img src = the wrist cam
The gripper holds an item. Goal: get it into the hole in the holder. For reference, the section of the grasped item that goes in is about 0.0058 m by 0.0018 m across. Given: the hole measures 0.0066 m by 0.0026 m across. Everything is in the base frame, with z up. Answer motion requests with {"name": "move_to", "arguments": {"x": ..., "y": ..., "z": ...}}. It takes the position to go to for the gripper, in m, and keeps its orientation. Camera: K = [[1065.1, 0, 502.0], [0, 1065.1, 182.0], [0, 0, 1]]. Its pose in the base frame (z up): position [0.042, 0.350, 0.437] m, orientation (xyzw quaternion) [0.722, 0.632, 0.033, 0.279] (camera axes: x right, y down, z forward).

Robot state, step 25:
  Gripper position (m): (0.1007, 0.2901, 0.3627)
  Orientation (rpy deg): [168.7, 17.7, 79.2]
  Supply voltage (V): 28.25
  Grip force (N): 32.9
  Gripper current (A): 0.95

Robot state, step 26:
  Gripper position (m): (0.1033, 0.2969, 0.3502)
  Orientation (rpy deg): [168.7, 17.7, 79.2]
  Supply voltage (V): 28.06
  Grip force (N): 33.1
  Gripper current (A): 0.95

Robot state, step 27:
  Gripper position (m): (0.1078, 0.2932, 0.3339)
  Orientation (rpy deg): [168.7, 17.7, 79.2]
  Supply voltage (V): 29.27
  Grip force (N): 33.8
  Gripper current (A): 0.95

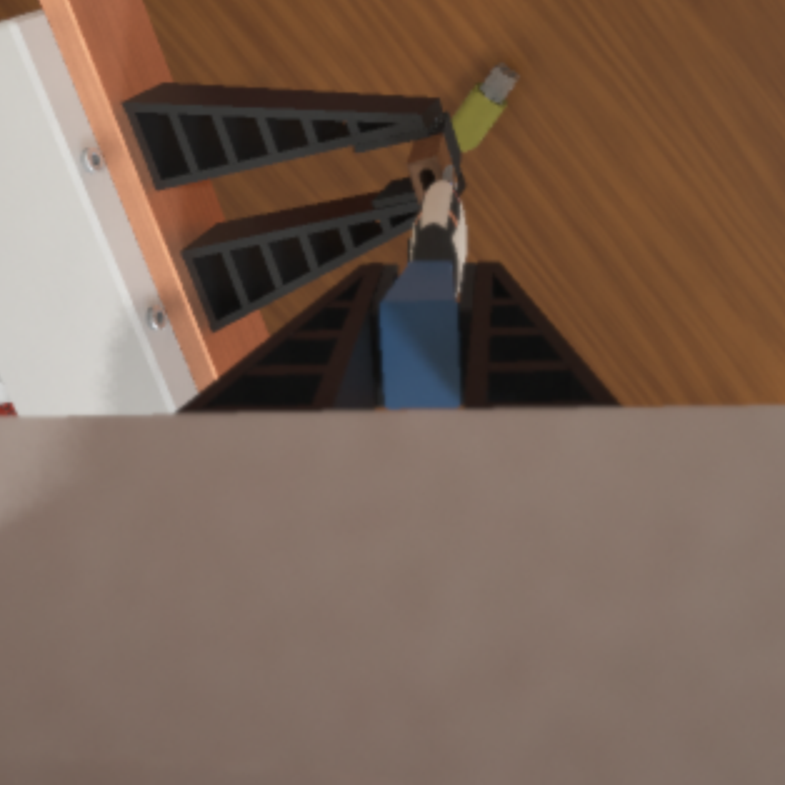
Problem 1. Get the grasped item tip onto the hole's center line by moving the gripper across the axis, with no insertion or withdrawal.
{"name": "move_to", "arguments": {"x": 0.1081, "y": 0.2898, "z": 0.3352}}
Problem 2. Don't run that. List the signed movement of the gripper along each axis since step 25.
(0.0071, 0.0031, -0.0288)
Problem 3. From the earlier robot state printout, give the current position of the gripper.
(0.1078, 0.2932, 0.3339)
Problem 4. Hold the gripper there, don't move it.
{"name": "move_to", "arguments": {"x": 0.1078, "y": 0.2932, "z": 0.3339}}
